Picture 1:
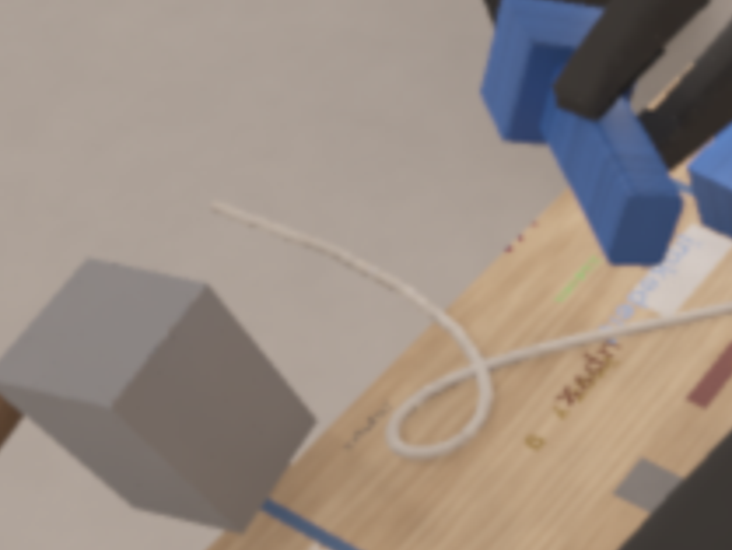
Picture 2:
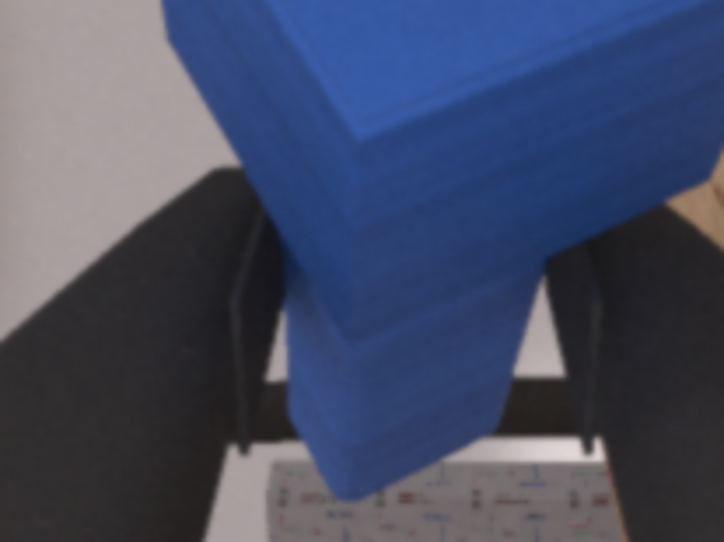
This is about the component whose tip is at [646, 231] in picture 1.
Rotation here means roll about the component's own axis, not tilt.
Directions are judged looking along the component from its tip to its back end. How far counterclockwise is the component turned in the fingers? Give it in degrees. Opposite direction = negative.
-29.4

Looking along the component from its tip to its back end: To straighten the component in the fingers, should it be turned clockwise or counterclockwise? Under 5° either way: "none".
Counterclockwise

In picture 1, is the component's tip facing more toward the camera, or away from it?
Toward

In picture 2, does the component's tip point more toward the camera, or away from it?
Away
